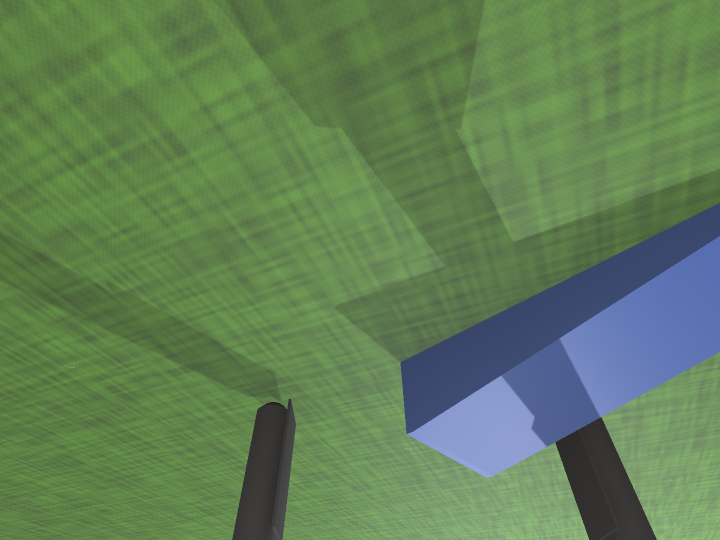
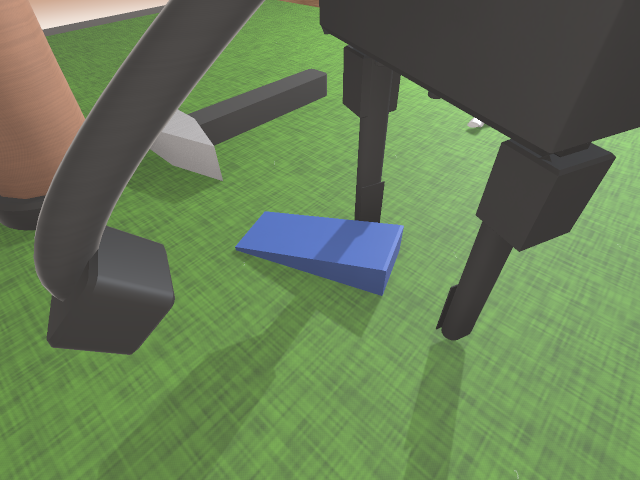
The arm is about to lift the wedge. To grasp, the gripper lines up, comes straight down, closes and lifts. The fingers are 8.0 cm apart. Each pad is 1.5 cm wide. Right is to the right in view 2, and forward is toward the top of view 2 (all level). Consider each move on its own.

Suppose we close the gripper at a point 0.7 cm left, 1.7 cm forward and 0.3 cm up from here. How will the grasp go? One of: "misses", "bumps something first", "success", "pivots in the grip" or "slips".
slips

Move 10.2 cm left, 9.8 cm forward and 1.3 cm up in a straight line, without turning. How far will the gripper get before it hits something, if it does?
About 3.4 cm

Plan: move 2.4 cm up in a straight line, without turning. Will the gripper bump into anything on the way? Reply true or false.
false

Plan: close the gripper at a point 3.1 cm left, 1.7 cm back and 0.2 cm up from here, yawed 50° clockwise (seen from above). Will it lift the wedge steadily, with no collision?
No

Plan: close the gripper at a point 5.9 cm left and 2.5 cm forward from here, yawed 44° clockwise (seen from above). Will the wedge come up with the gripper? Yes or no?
Yes

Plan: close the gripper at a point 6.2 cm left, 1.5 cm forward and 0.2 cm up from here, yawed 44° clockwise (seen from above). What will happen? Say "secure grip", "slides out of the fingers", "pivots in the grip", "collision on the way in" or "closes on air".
secure grip
